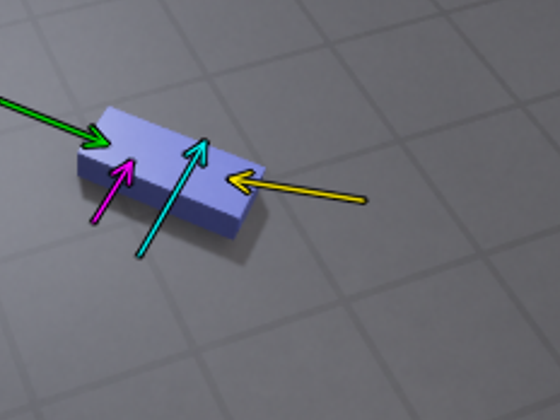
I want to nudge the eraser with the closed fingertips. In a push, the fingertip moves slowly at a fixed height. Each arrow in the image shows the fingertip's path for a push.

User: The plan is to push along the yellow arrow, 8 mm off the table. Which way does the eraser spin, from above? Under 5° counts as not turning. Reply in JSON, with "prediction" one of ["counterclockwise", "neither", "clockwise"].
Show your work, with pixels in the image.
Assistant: The push goes from (363, 200) to (230, 179).
In the image, it goes mostly left.
The center of mass is at (169, 171).
The push's line passes through the center of mass.
Pushing left, through the center of mass, slides it with almost no turn.
Answer: {"prediction": "neither"}
